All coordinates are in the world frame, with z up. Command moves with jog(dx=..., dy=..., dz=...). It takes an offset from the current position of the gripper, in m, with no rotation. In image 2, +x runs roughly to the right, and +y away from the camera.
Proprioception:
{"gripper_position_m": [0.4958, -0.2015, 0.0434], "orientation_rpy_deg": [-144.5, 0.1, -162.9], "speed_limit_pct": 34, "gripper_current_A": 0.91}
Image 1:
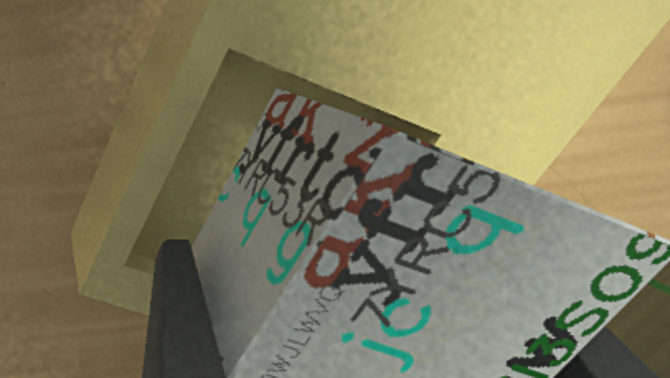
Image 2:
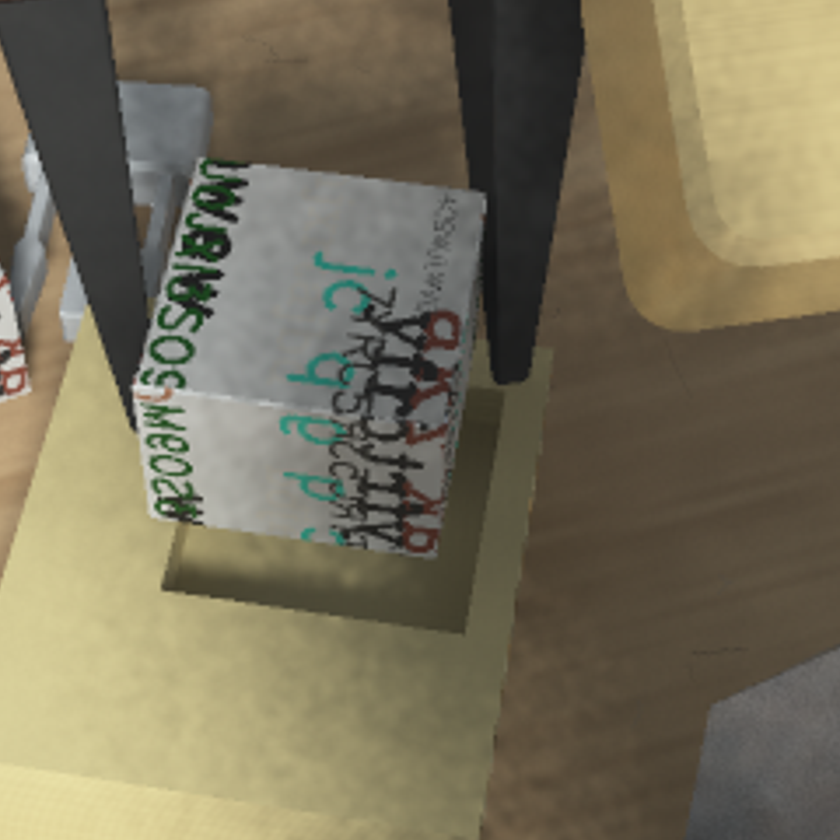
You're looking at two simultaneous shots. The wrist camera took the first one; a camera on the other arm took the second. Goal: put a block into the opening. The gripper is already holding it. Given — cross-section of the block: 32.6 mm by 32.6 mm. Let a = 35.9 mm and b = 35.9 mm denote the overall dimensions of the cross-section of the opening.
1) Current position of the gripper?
[0.4958, -0.2015, 0.0434]
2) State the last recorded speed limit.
34%
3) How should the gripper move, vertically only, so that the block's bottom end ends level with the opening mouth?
jog(dx=0.0000, dy=0.0000, dz=-0.0108)
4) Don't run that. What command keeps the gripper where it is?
jog(dx=0.0000, dy=0.0000, dz=0.0000)
